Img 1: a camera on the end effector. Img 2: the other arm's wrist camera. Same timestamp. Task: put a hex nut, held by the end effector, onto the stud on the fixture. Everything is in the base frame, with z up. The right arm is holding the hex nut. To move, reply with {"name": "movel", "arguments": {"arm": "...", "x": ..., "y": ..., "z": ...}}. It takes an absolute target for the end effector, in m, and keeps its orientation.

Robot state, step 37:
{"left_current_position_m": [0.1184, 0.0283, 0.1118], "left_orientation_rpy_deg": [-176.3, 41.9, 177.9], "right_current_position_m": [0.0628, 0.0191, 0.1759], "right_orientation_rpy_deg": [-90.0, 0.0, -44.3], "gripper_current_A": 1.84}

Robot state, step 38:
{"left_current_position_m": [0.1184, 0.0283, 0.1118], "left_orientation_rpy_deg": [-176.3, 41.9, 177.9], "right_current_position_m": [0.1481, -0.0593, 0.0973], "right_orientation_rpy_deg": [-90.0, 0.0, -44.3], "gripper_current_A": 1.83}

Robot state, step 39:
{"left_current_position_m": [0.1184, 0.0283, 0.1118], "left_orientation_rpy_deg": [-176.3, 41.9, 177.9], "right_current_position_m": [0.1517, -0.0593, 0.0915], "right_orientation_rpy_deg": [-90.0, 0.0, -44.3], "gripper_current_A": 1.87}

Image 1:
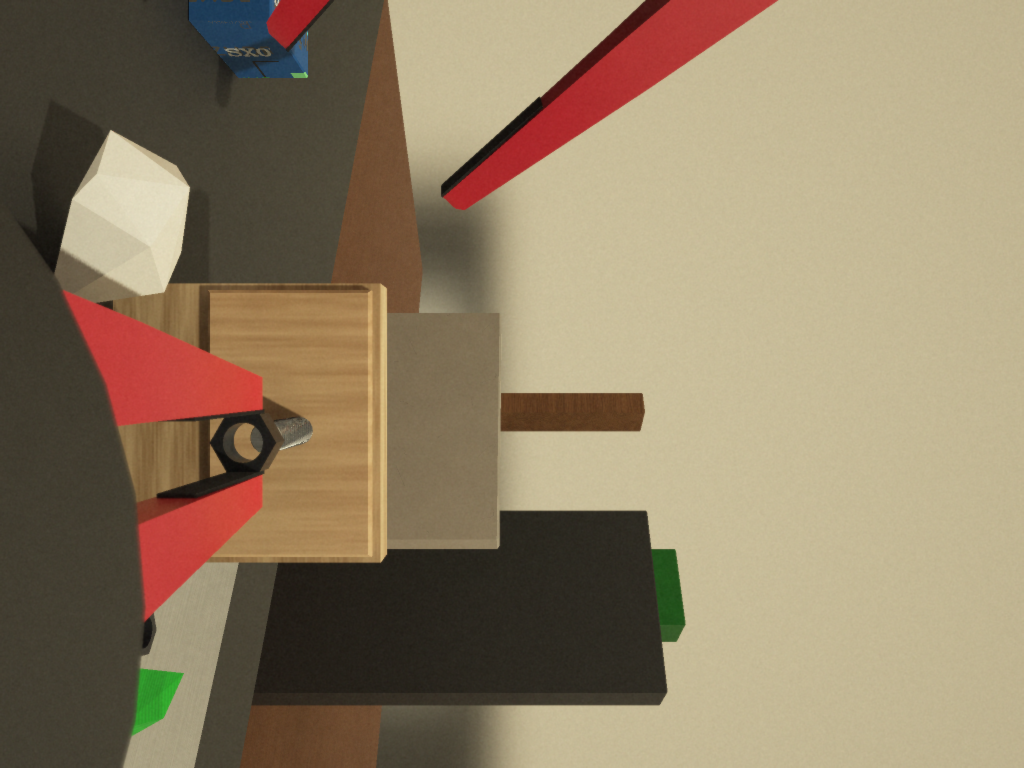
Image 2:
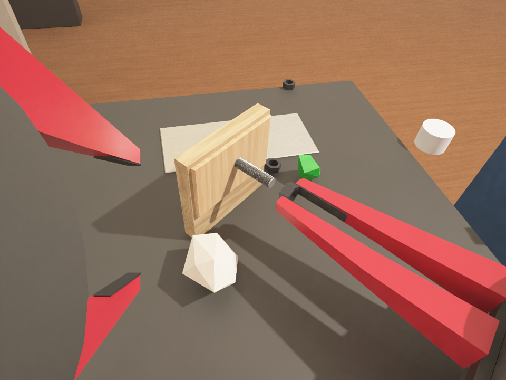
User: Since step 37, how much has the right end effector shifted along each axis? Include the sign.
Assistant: [0.0889, -0.0784, -0.0844]

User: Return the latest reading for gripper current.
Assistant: 1.87 A

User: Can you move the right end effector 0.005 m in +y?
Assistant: {"name": "movel", "arguments": {"arm": "right", "x": 0.1517, "y": -0.0543, "z": 0.0915}}
